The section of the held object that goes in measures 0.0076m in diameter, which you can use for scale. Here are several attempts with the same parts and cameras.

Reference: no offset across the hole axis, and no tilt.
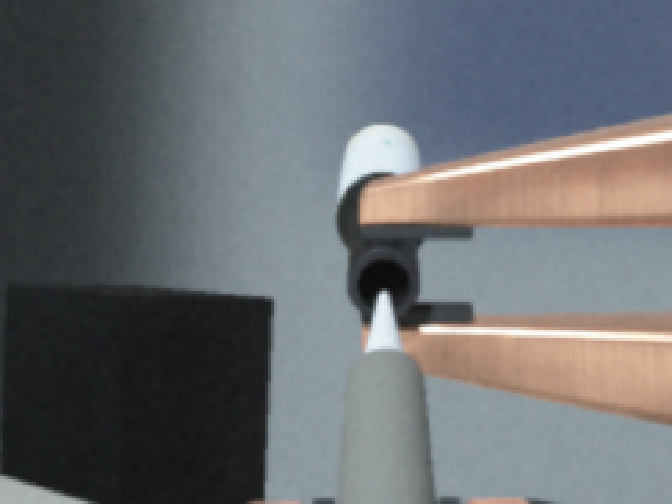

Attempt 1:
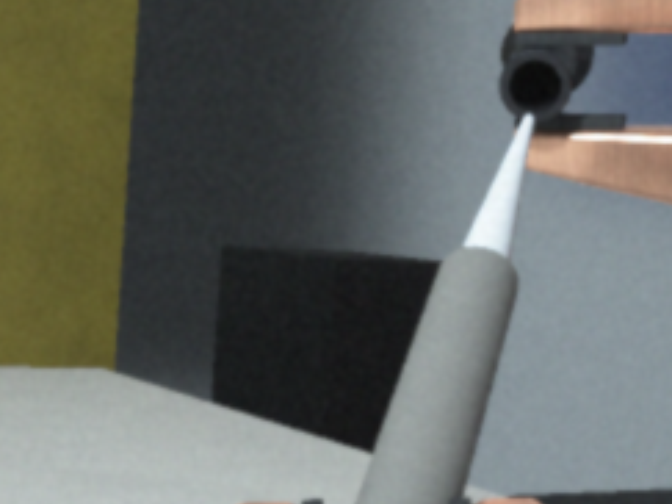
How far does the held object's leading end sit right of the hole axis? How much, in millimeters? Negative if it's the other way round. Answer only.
0.2
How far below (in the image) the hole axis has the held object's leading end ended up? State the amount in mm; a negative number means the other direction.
2.2
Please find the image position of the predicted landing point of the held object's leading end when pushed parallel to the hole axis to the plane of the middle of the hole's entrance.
(535, 98)

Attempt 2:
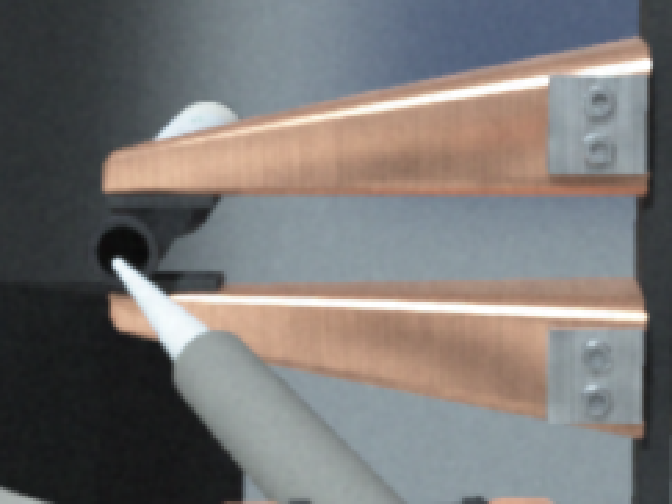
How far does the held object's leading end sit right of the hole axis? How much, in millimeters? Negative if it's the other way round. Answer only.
2.0
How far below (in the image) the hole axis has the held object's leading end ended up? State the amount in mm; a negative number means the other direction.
-1.8
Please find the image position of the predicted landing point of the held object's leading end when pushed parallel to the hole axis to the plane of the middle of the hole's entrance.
(134, 242)

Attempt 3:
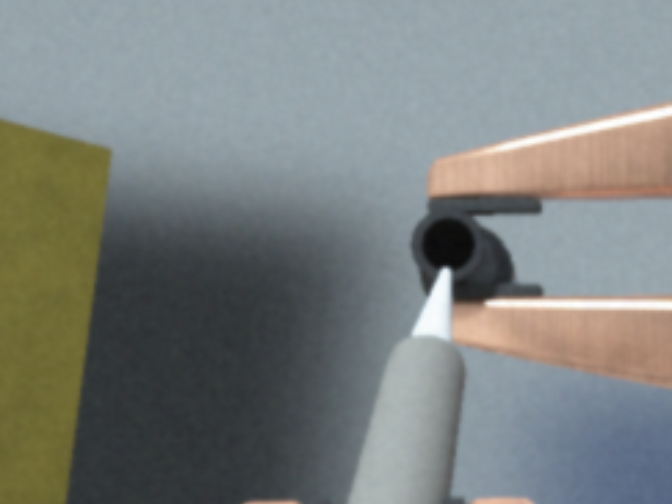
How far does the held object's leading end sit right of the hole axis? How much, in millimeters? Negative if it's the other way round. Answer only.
0.1
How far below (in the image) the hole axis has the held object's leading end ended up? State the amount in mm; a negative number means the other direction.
5.5
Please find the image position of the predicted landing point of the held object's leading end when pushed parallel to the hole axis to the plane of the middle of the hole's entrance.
(448, 276)

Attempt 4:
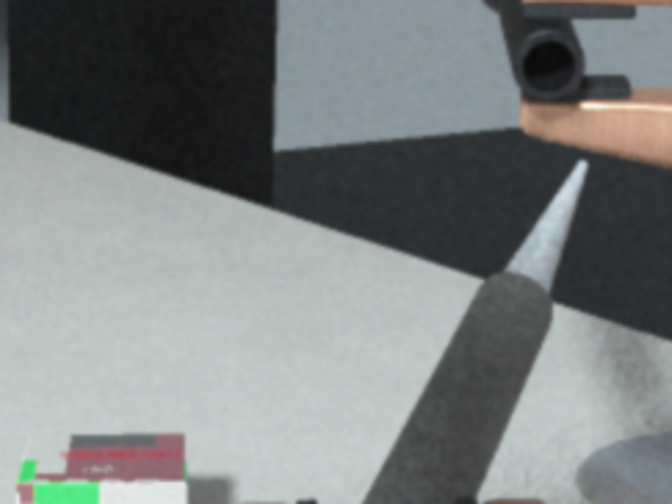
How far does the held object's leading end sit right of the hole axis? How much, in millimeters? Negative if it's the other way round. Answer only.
0.5
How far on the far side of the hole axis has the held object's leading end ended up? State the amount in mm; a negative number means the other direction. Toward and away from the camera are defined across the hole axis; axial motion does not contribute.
8.0
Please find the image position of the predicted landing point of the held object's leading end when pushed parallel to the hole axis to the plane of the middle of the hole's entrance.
(564, 105)
